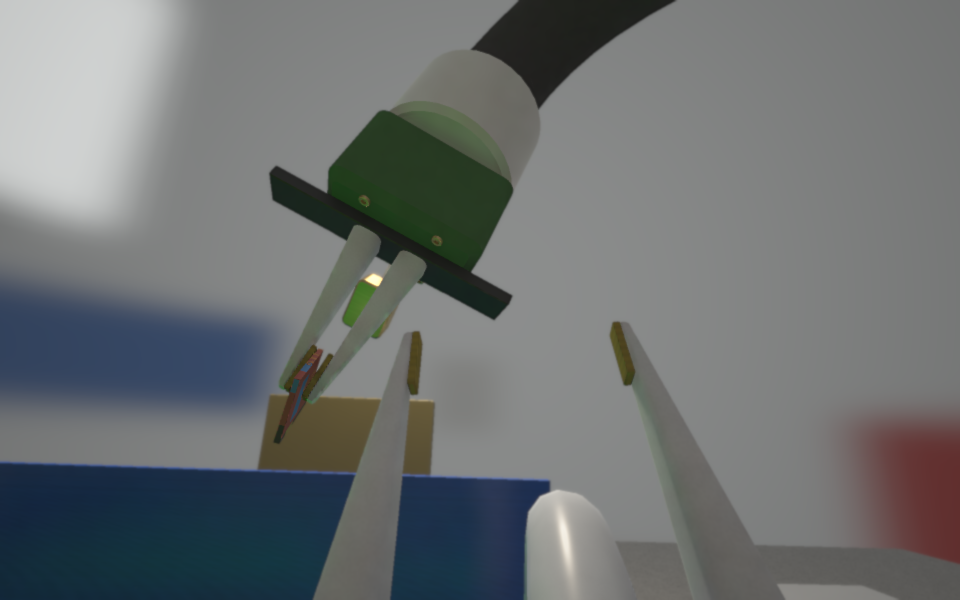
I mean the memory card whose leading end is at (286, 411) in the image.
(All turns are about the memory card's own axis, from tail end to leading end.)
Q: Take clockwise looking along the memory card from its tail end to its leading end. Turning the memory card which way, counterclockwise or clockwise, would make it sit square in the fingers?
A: Counterclockwise
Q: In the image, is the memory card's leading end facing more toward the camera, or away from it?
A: Toward
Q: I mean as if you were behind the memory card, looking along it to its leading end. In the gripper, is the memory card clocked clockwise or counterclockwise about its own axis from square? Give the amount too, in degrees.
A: 8.2 degrees clockwise
